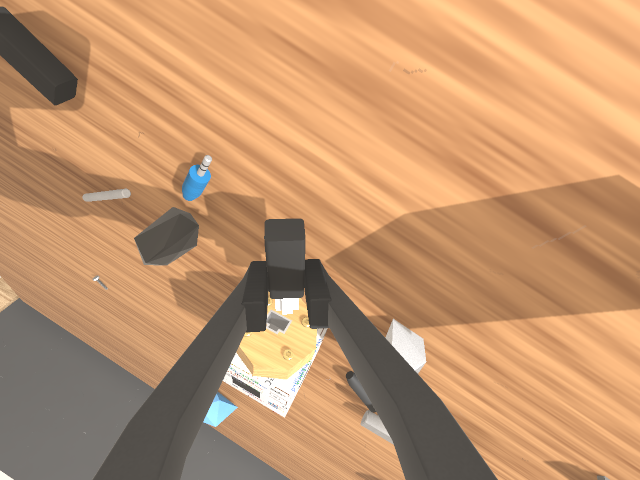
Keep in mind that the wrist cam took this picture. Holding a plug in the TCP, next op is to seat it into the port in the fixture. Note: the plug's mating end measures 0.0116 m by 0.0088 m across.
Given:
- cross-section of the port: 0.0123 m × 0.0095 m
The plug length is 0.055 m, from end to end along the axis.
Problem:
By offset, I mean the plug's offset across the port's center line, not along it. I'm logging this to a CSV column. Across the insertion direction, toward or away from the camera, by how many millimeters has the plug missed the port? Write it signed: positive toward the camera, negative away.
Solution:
4.2
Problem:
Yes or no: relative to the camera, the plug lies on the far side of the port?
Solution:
No
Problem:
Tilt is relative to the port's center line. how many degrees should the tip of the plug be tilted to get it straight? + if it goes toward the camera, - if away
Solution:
-3°
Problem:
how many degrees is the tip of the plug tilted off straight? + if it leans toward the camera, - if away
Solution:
+3°
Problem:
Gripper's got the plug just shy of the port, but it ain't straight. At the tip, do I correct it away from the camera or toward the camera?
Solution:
Away
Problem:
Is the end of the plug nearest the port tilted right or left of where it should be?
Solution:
right
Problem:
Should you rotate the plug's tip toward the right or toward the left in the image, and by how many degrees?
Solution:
Toward the left, 7°
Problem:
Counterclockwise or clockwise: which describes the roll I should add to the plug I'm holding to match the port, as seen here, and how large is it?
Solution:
Clockwise, 30°.
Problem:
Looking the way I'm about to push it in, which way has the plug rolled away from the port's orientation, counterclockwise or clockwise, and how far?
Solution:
Counterclockwise, 30°.
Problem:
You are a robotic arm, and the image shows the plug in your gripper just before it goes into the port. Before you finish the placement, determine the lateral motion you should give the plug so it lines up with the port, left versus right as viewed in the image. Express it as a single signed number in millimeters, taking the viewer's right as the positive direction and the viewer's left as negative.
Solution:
-3.8 mm
